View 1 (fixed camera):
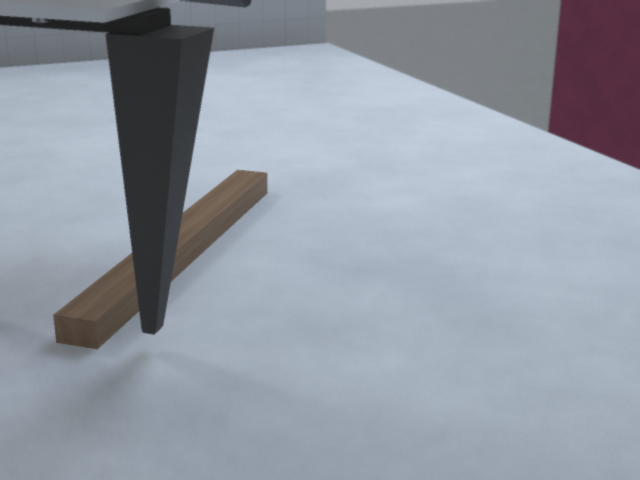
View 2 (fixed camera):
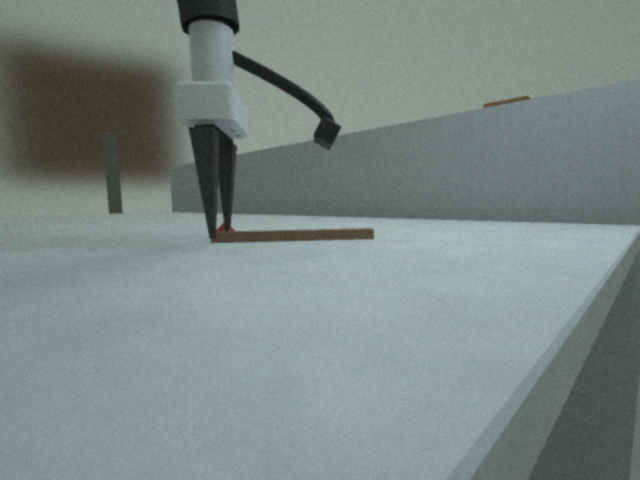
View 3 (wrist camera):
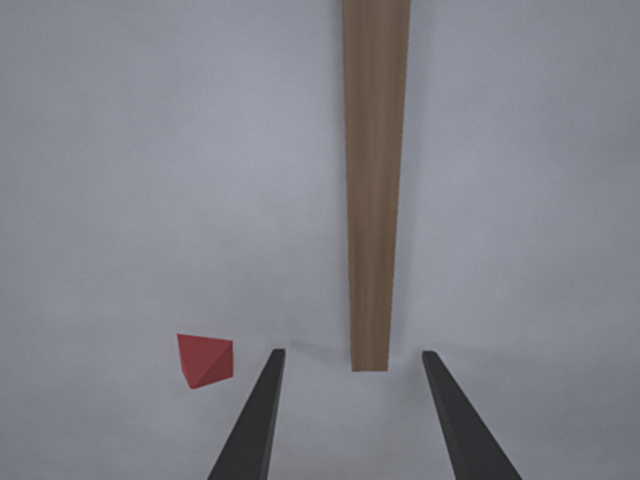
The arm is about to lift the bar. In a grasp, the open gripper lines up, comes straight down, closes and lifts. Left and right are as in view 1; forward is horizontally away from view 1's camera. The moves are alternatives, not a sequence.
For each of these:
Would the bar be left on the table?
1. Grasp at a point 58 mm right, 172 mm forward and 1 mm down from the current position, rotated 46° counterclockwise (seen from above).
Yes.
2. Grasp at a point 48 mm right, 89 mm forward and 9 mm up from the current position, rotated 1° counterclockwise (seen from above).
Yes.
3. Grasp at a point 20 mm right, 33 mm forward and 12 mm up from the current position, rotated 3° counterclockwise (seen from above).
Yes.
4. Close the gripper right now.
No.
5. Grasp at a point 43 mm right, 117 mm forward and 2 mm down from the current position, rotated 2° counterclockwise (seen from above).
No.
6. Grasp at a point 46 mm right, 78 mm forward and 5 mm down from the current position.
No.
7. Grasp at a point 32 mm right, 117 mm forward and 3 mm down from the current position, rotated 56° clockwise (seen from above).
Yes.
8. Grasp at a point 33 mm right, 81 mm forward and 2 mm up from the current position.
No.
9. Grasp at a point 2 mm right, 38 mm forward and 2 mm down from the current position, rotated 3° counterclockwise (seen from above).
No.
